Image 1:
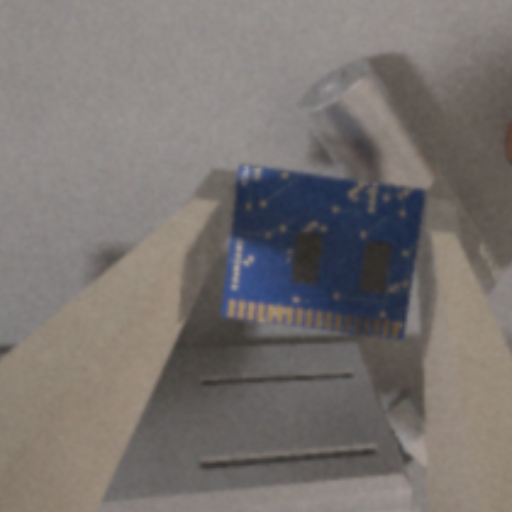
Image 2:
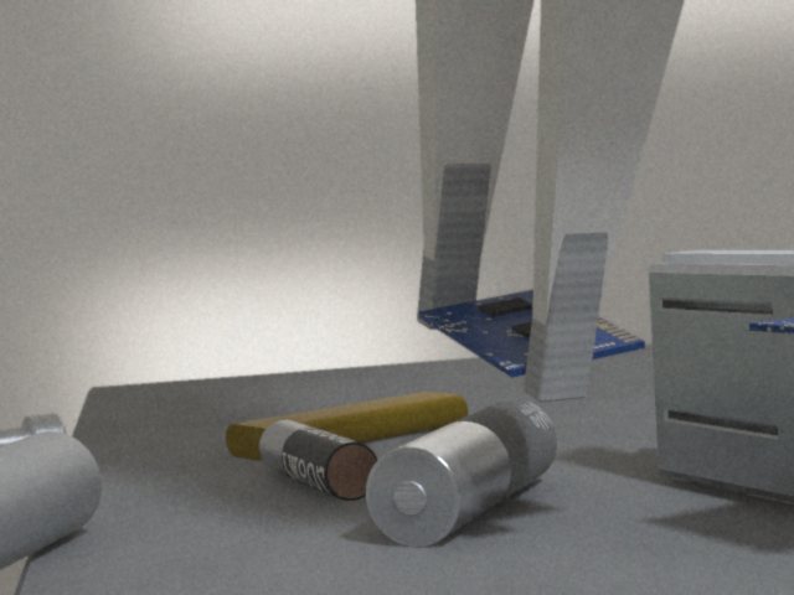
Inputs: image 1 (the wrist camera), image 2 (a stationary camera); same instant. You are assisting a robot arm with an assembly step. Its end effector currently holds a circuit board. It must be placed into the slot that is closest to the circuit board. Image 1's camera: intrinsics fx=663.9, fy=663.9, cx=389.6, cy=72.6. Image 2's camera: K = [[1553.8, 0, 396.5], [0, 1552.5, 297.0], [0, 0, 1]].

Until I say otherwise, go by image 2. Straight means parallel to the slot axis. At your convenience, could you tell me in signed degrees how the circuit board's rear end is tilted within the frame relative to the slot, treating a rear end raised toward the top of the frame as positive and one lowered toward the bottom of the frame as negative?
-4.7°

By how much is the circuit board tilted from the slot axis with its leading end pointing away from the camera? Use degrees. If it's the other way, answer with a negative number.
-1.7

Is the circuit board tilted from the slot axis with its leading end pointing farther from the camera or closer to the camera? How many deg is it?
1.7° closer

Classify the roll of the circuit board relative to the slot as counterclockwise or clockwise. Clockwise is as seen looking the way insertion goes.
clockwise

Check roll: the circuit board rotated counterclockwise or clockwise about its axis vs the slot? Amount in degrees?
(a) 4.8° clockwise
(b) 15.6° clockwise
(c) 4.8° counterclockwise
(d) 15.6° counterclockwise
b
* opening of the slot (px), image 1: x=292, y=456
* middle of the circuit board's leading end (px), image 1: x=313, y=327
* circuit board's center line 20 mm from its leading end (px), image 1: x=325, y=235
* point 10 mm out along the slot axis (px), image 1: x=297, y=416
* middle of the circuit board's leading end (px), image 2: x=592, y=316
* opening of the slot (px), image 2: x=712, y=307
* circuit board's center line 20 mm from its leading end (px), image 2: x=513, y=332
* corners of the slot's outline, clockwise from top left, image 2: x=660, y=300, x=770, y=305, x=770, y=314, x=660, y=308
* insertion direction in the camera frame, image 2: [0.89, -0.08, 0.46]
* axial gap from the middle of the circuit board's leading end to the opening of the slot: 32 mm
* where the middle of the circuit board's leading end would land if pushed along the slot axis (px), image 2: x=710, y=303
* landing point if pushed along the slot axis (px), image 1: x=295, y=458
